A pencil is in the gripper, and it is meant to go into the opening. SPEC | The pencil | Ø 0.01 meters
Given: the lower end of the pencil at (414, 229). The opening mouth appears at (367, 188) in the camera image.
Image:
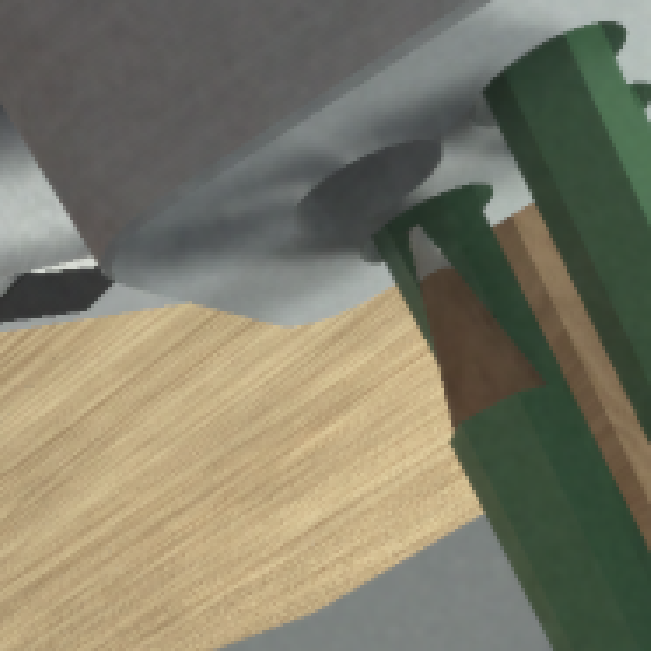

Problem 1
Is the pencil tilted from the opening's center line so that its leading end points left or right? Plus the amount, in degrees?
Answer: right, 1.4°
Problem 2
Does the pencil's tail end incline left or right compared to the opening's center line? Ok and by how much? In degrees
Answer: left, 1.4°
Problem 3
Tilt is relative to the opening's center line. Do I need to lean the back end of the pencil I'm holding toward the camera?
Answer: No.
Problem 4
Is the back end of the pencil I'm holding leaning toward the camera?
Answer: Yes.
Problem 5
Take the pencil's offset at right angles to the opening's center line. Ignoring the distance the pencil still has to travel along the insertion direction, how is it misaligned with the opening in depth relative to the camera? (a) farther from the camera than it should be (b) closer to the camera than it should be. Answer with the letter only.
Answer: b
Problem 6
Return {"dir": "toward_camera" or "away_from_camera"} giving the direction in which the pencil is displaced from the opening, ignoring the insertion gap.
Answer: {"dir": "toward_camera"}
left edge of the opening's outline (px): (292, 228)
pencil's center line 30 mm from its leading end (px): (595, 604)
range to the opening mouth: 12.6 cm
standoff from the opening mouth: 4.1 mm
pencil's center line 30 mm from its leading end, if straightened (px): (603, 600)
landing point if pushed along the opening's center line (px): (385, 172)
